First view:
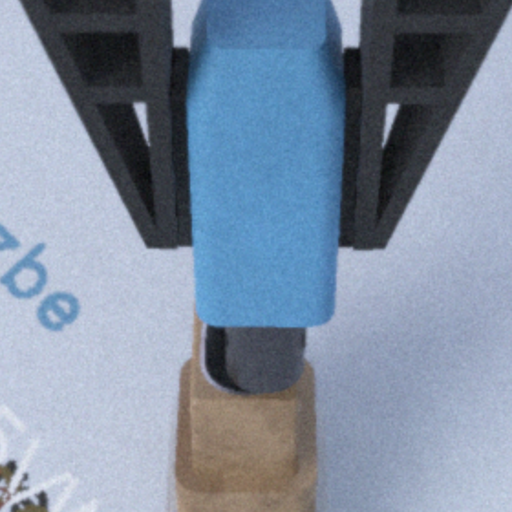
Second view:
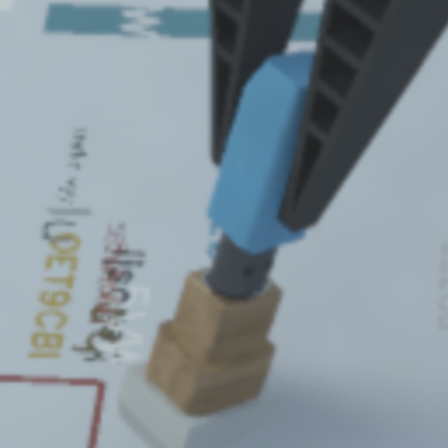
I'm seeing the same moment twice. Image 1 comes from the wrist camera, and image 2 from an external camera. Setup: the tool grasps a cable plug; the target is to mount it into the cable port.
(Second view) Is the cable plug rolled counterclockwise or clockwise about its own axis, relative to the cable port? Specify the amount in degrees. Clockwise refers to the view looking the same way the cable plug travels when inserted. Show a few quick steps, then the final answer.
Across its tip, its midline runs from (222, 268) to (251, 294)
Matched to the cable port, that would run from (222, 268) to (251, 294)
So it's rolled about 0°
So: 0 degrees
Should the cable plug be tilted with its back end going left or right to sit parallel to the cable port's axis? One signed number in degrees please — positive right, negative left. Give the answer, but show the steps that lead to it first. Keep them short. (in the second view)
Tip at (237, 281)
30 mm back along its center line: (283, 140)
If it were straight, that would be at (283, 140)
The difference has a component of 0.0 px left
At about 5.92 px/mm, that's 0.0 / 5.92 = 0.0 mm
Its back end leans asin(0.0 / 30) = 0° that way
So: 0
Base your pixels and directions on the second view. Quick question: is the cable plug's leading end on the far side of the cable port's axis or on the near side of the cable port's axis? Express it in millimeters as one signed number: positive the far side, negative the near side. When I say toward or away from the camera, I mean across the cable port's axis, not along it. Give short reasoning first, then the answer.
The second view: tip at (237, 281), cable port at (236, 281)
The first view: tip at (265, 350), cable port at (245, 346)
Let g be the gap along the axis, d the offset away from the second view's camera, and s the offset to the right in the second view
s ≈ 0.2 mm
In the second view it looks 0.1 mm out along the axis: 0.83 g + 0.55 d = 0.1
In the first view it looks 2.0 mm across the axis (right is positive): -0.62 d + 0.79 s = 2.0
Solving: g = 2.1 mm, d = -3.0 mm
So: -3.0
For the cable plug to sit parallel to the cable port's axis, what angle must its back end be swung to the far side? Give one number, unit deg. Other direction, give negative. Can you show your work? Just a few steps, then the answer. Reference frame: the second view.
Tip at (237, 281)
30 mm back along its center line: (283, 140)
If it were straight, that would be at (283, 140)
The difference has a component of 0.0 px to the far side
At about 2.99 px/mm, that's 0.0 / 2.99 = 0.0 mm
Its back end leans asin(0.0 / 30) = 0° that way
So: 0
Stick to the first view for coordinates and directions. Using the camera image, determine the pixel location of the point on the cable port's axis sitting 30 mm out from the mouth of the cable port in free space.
(243, 135)
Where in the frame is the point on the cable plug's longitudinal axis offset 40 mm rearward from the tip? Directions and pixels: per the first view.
(266, 49)
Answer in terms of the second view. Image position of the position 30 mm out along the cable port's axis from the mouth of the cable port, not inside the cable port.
(281, 141)
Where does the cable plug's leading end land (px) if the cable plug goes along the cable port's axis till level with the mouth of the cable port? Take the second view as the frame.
(233, 290)
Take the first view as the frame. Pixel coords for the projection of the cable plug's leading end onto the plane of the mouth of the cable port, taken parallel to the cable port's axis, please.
(265, 363)
